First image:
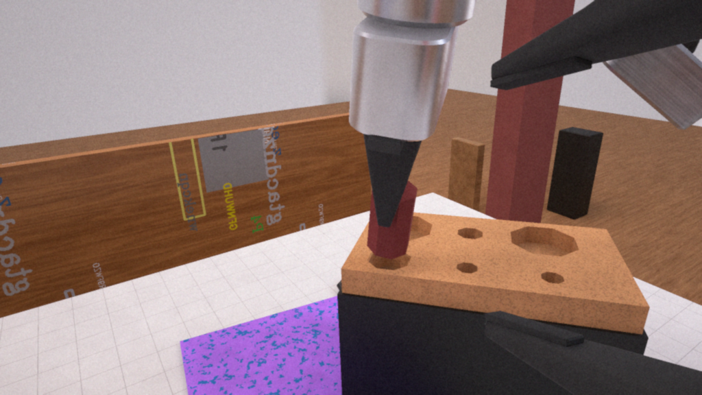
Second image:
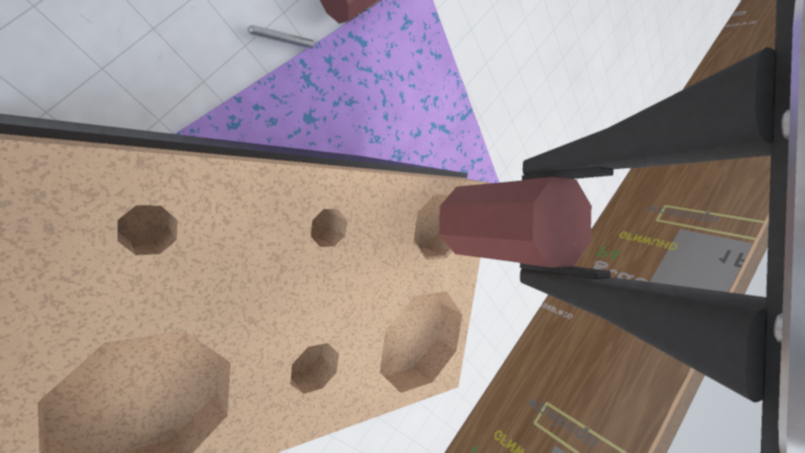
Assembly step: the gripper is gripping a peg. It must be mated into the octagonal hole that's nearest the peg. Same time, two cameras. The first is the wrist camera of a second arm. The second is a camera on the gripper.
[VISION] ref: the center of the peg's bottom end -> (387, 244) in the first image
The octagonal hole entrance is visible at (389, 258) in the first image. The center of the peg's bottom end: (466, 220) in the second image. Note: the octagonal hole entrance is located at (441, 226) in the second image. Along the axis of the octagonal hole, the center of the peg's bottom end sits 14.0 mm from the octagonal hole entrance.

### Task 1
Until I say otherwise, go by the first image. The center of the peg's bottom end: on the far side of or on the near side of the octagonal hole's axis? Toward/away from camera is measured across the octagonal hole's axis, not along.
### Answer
near side
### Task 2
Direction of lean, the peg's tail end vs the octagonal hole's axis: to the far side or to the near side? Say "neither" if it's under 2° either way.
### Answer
near side
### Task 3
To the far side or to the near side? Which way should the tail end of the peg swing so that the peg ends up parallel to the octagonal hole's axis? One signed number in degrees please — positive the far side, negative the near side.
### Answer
13
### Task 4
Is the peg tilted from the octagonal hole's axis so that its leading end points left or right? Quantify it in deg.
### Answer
left, 5°
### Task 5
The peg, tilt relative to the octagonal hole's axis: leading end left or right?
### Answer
left
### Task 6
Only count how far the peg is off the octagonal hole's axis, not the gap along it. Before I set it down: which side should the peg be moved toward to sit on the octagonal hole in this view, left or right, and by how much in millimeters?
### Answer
Right, 1 millimeter
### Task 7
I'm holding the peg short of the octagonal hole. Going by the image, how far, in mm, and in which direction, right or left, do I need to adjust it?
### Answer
1 mm, right
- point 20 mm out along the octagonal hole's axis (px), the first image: (389, 233)
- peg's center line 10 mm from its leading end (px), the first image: (389, 233)
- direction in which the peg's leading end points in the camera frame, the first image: [-0.06, 0.81, 0.58]
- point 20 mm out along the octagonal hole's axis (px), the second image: (475, 238)
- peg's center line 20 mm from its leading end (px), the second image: (502, 221)
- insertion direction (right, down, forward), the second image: [-0.60, -0.22, 0.77]
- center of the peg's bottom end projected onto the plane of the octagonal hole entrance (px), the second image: (443, 213)
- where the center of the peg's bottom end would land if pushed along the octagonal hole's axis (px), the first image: (387, 262)
